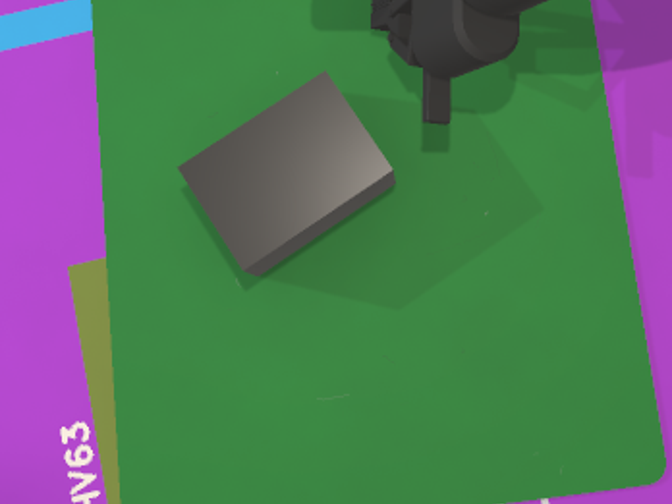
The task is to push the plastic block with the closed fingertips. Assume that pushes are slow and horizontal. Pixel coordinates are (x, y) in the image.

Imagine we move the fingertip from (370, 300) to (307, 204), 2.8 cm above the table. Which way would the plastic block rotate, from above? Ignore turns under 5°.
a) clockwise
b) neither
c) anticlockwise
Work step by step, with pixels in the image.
In the image, it goes mostly up.
The center of mass is at (290, 175).
The push's line passes through the center of mass.
Pushing up, through the center of mass, slides it with almost no turn.
Answer: b
